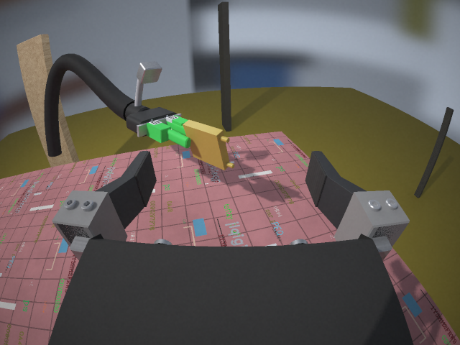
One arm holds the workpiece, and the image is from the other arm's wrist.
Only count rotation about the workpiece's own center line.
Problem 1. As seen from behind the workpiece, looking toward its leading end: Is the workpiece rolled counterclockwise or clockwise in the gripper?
Clockwise

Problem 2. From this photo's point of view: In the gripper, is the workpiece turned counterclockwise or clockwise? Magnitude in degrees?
Counterclockwise, 19.6°
